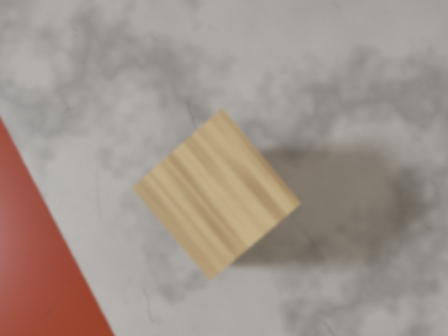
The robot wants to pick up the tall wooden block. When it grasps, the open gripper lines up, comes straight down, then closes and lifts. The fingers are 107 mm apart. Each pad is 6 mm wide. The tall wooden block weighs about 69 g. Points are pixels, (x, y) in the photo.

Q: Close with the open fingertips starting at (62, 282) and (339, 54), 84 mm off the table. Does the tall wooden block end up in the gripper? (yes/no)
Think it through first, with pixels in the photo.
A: Way in: clear.
The fingers overlap it by 22 mm from their tips.
Width at the pads: 32 mm
Once gripped, the pads press on it head-on.
Weight: about 69 g
Center of mass: (217, 203), 10 mm horizontally from the middle of where it's gripped
The pads can hold that.
Answer: yes
